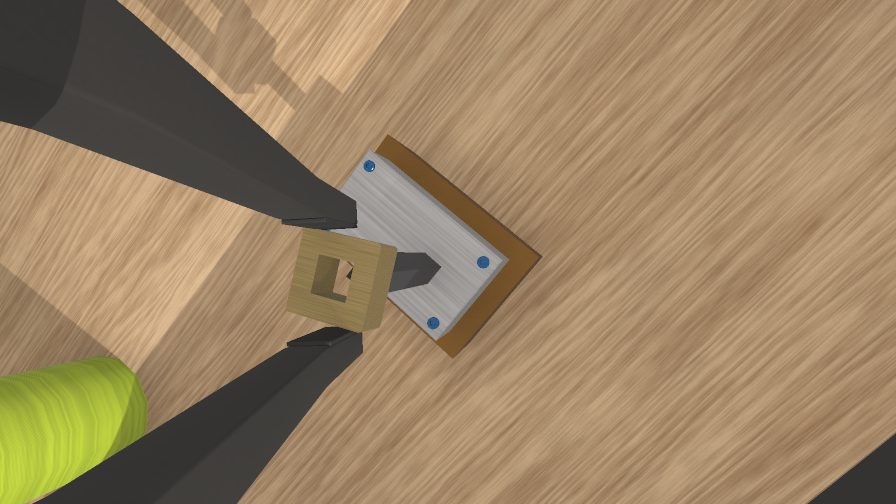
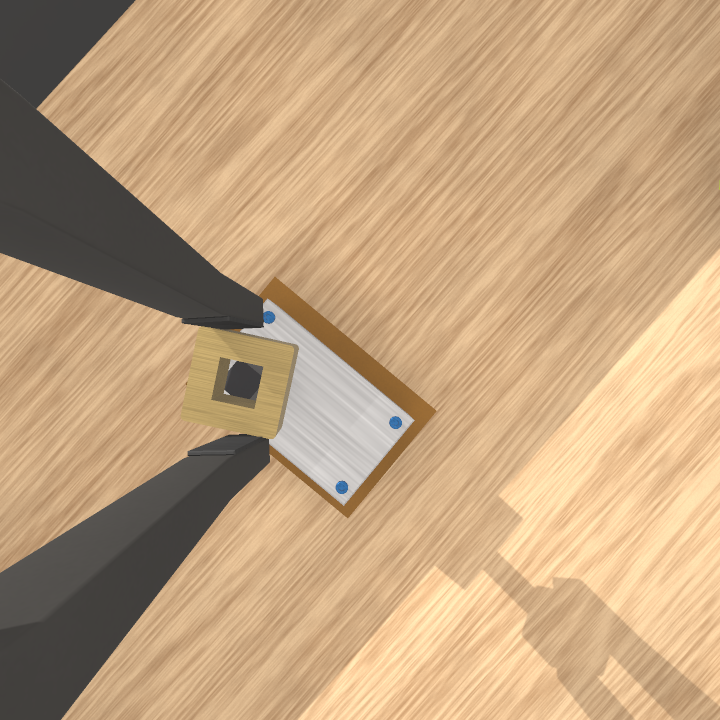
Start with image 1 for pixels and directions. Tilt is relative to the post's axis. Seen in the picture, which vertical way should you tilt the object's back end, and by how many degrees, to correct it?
Down, 4°
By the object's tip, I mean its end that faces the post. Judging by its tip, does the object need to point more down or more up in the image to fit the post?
up
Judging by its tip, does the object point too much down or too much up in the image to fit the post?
down
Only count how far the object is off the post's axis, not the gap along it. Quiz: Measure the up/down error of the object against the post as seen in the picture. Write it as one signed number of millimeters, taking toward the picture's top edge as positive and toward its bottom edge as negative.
-0.8 mm
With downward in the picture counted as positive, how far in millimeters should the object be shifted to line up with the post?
-0.8 mm
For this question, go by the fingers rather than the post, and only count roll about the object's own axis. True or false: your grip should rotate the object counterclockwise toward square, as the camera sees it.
True
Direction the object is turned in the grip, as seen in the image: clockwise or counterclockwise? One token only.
clockwise
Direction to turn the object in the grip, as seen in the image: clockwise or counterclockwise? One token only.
counterclockwise
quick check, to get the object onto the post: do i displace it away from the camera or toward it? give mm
toward the camera, 2.6 mm
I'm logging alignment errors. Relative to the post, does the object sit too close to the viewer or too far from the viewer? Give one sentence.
It sits too far from the viewer.
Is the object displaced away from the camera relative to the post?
Yes
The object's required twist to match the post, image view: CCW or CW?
CW
